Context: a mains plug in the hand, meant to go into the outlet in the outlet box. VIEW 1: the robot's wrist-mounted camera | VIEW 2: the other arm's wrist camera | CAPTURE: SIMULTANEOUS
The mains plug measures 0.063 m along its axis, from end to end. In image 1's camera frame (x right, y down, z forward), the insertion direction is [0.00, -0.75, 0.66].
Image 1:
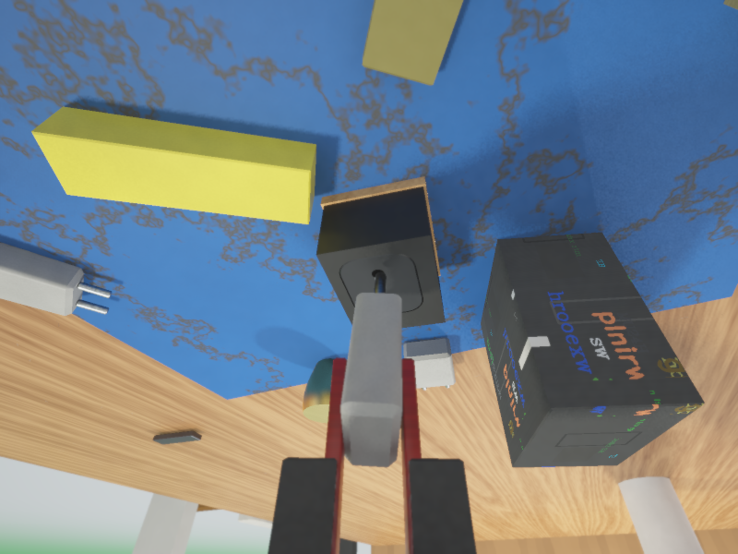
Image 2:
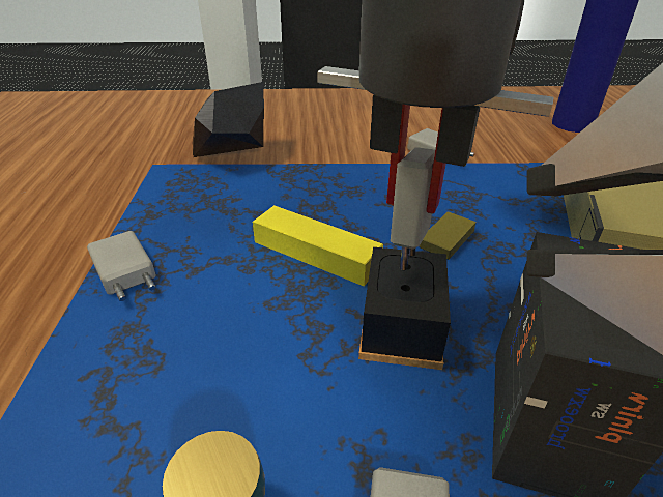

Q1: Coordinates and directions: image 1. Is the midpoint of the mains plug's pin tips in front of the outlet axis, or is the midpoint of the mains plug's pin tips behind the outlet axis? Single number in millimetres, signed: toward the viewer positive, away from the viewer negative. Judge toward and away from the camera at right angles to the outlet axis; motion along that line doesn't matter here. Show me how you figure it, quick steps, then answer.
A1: Image 1: tip at (380, 293), outlet at (383, 288)
Image 2: tip at (407, 261), outlet at (406, 277)
Let g be the gap along the axis, d the offset away from image 1's camera, and s the offset to the right in image 1
s ≈ -1.1 mm
In image 1 it looks 2.3 mm out along the axis: 0.77 g + 0.64 d = 2.3
In image 2 it looks 8.9 mm out along the axis: 0.76 g - 0.64 d - 0.1 s = 8.9
Solving: g = 7.2 mm, d = -5.1 mm
=> 5.1

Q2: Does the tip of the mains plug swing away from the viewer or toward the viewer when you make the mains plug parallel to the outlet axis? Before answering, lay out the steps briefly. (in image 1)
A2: If it were straight, the mains plug would be seen about 51° from end-on
It's seen about 41° from end-on
Its tail end leans 51 - 41 = 10° toward the viewer, so its tip points away from the viewer
=> Toward

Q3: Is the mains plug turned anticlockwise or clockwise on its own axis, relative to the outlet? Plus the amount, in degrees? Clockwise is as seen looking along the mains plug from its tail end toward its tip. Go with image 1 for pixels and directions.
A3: 14° clockwise
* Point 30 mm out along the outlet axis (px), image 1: (383, 348)
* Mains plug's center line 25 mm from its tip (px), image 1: (377, 339)
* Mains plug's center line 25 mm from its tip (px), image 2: (412, 222)
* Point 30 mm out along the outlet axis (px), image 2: (411, 235)
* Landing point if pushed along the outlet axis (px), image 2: (406, 271)
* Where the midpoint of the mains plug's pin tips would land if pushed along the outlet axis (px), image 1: (380, 280)
